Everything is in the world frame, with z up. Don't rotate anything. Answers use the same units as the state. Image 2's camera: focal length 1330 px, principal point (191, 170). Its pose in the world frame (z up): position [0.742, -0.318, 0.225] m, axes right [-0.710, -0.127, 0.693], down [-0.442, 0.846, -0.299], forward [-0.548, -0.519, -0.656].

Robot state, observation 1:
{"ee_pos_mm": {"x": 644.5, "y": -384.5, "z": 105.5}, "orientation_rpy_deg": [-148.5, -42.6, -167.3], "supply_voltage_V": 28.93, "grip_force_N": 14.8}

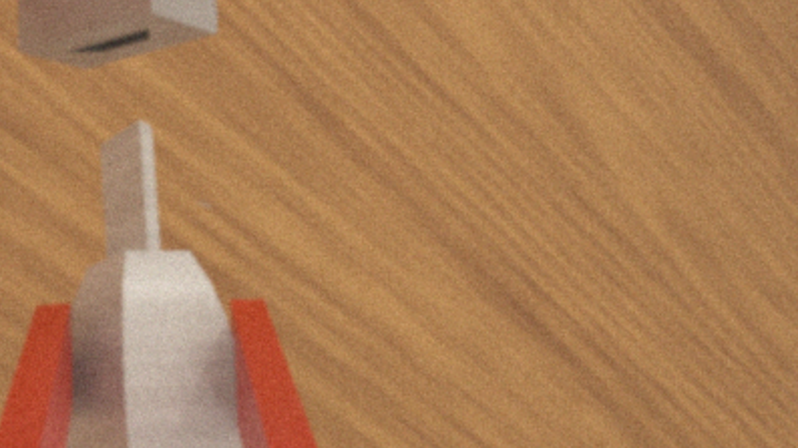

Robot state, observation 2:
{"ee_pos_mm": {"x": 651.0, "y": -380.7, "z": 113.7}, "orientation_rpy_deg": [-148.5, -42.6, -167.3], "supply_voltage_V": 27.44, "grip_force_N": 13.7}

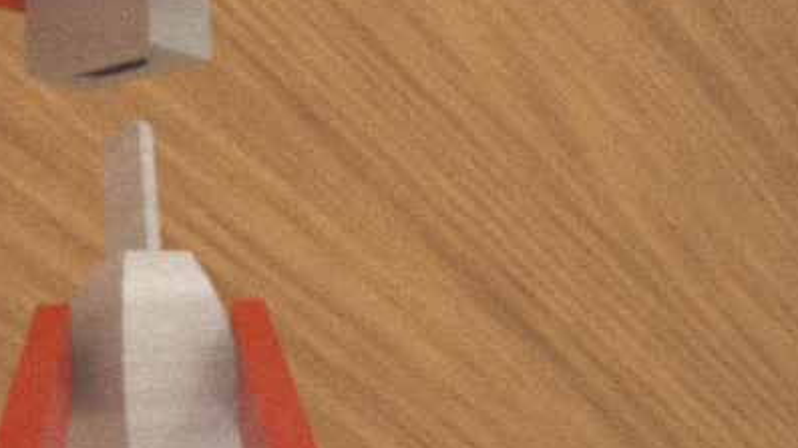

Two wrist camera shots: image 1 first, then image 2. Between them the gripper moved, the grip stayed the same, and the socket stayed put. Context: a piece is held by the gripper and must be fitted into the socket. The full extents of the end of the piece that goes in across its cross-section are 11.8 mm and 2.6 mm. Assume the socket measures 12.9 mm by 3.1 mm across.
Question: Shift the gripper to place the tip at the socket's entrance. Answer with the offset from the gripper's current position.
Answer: {"x": 3.1, "y": -7.8, "z": -0.6}

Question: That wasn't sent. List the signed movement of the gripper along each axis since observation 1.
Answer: {"x": 6.5, "y": 3.8, "z": 8.2}

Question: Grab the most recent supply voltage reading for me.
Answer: 27.44 V
